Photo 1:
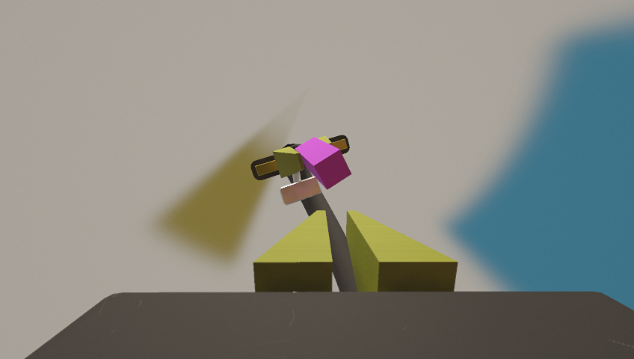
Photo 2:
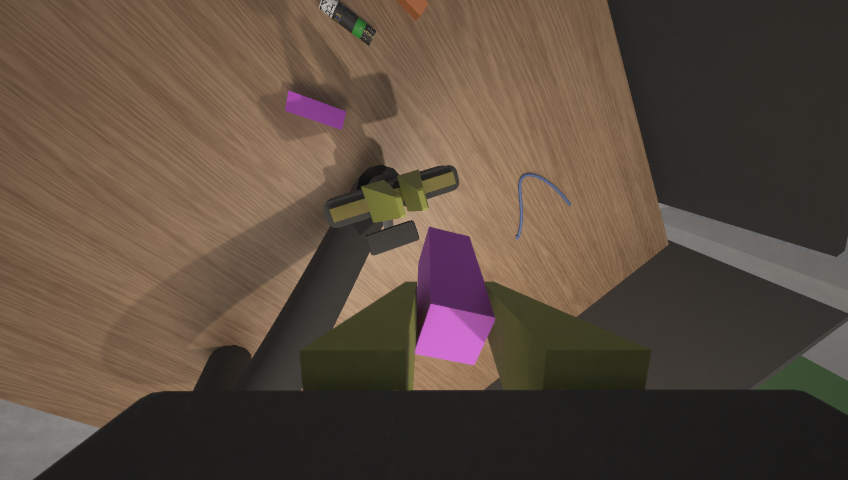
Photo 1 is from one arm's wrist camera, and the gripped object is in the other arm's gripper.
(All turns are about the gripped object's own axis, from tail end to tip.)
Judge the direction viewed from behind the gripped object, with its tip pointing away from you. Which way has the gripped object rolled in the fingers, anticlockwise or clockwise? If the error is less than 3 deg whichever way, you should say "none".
Clockwise

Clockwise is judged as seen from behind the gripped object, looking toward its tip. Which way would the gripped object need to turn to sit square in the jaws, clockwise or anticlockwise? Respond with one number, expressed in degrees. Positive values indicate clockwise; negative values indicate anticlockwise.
-15

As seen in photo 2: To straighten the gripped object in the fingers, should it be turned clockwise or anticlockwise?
Anticlockwise

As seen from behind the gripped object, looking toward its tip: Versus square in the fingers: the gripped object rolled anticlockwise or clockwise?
Clockwise

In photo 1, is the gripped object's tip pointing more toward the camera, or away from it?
Toward
